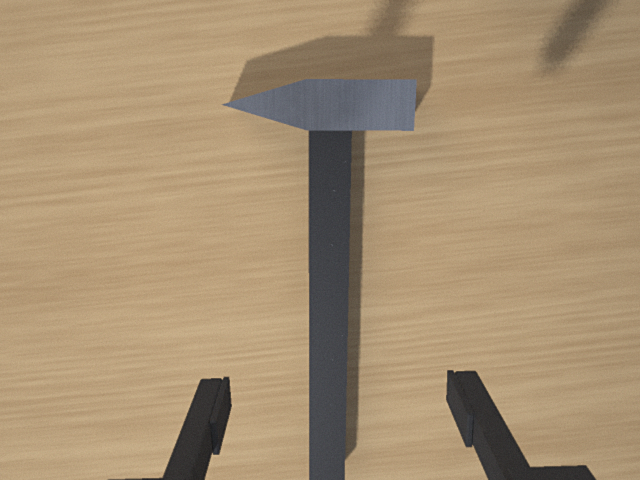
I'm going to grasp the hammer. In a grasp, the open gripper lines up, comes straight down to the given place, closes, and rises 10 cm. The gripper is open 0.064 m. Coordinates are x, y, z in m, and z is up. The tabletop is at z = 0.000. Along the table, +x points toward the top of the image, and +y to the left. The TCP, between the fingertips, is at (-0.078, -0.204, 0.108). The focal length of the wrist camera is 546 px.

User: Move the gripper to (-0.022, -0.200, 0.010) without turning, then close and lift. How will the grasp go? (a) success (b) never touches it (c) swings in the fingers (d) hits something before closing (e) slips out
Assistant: a
